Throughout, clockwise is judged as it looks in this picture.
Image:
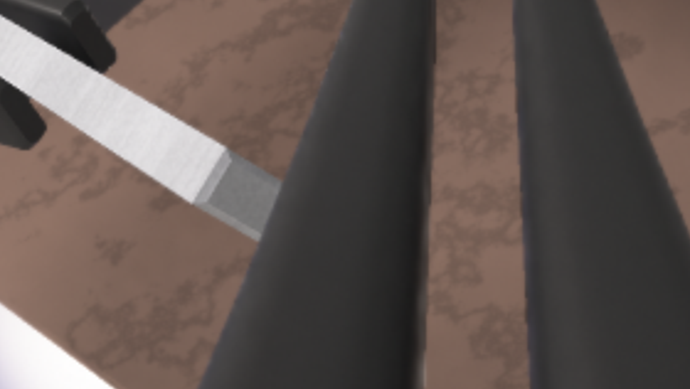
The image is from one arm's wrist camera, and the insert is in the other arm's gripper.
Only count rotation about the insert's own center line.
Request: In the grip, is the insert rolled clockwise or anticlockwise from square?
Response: Anticlockwise
